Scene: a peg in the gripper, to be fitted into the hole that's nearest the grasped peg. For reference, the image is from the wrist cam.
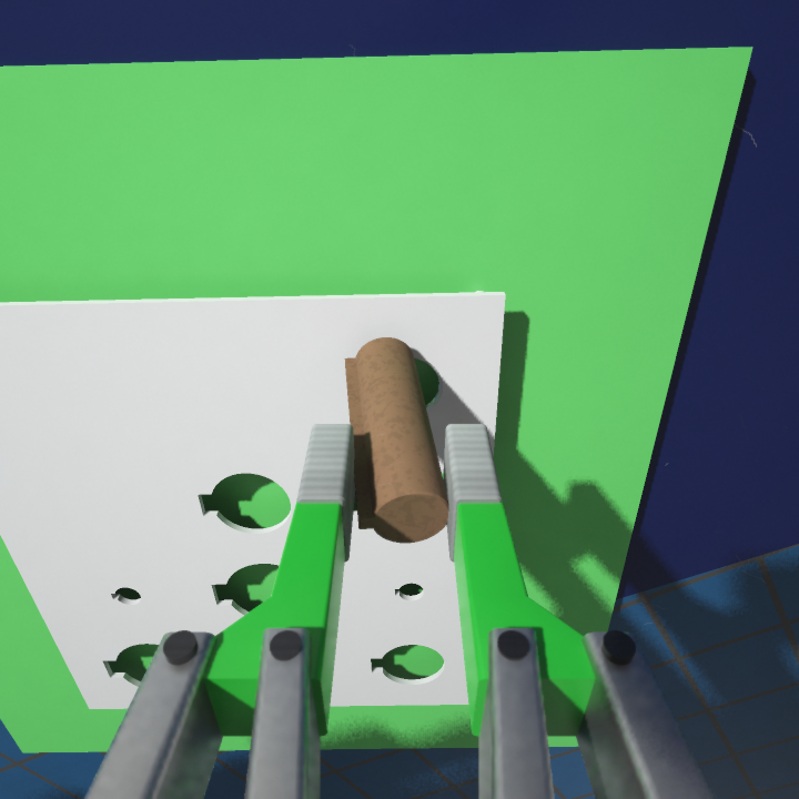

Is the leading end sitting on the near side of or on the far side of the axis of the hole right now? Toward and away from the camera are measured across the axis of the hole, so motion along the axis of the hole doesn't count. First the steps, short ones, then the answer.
Leading end at (384,361), hole at (407,387)
Gap along the axis ≈ 3.8 mm
Pushed straight in, it lands at (384,355)
Its miss has a component of 32.3 px to the near side
Scale that way ≈ 2.97 px/mm
Offset = 32.3 / 2.97 = 10.9 mm
Answer: near side
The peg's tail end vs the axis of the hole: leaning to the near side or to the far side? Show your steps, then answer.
Leading end at (384,361)
50 mm back along its center line: (407,494)
If it were straight, that would be at (379,470)
The difference has a component of 26.2 px to the far side
At about 3.61 px/mm, that's 26.2 / 3.61 = 7.3 mm
Its tail end leans asin(7.3 / 50) = 8° that way, so its leading end points to the near side
Answer: far side
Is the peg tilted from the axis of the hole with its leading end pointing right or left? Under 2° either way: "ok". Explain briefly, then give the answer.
Leading end at (384,361)
50 mm back along its center line: (407,494)
If it were straight, that would be at (379,470)
The difference has a component of 28.3 px right
At about 4.62 px/mm, that's 28.3 / 4.62 = 6.1 mm
Its tail end leans asin(6.1 / 50) = 7° that way, so its leading end points left
Answer: left
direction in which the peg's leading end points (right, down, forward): [-0.12, -0.64, 0.76]
